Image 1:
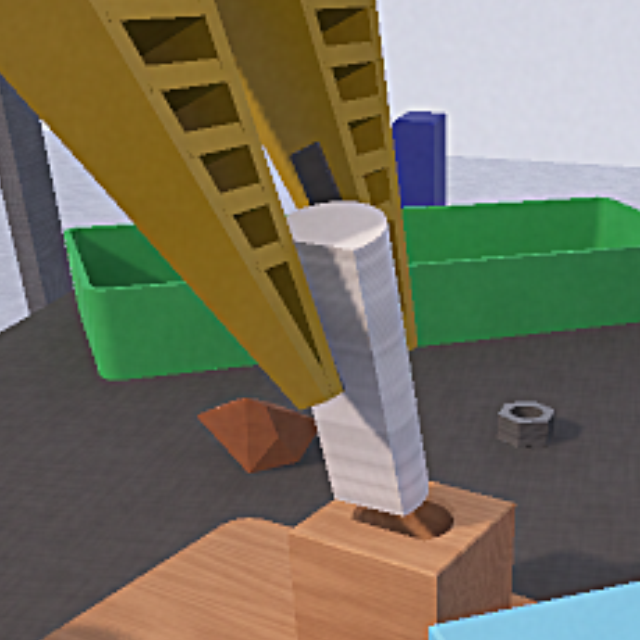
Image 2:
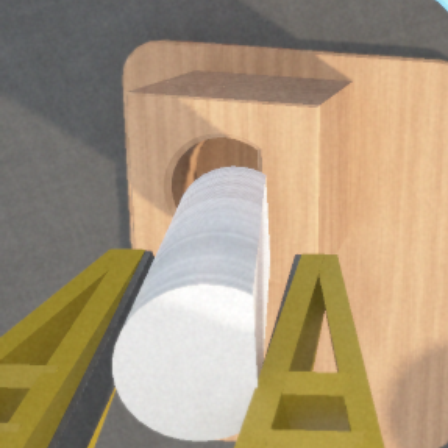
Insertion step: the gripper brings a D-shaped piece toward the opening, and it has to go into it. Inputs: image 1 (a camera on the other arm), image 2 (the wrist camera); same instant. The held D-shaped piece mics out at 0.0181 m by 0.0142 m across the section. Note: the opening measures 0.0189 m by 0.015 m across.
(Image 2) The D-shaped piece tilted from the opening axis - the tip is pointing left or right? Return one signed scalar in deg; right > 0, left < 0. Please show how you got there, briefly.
Tip at (235, 219)
50 mm back along its center line: (206, 357)
If it were straight, that would be at (85, 358)
The difference has a component of 115.0 px right
At about 9.37 px/mm, that's 115.0 / 9.37 = 12.3 mm
Its tail end leans asin(12.3 / 50) = 14° that way, so its tip points left
Final answer: -14
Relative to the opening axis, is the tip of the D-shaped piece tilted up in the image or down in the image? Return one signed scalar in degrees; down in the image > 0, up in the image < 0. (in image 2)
-1
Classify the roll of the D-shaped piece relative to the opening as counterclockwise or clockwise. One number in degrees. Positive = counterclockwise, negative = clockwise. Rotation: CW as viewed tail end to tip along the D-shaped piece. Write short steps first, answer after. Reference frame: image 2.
Across its tip, its midline runs from (190, 221) to (280, 217)
Matched to the opening, that would run from (190, 219) to (280, 219)
So it's rolled about 2° counterclockwise
Final answer: 2
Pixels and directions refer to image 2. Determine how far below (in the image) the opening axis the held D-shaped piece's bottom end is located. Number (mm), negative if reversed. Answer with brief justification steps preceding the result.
Tip at (235, 219), opening at (224, 192)
Gap along the axis ≈ 6.6 mm
Pushed straight in, it lands at (247, 208)
Its miss has a component of 15.9 px down in the image
Scale that way ≈ 5.58 px/mm
Offset = 15.9 / 5.58 = 2.8 mm
Final answer: 2.8
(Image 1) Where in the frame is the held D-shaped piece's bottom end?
(381, 490)
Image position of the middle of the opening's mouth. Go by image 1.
(405, 516)
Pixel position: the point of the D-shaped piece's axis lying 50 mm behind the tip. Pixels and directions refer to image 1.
(330, 238)
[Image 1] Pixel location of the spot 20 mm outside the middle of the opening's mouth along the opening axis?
(403, 420)
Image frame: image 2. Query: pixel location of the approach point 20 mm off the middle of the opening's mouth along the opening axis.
(179, 227)
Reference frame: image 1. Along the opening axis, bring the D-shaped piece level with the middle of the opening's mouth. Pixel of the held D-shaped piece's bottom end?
(382, 521)
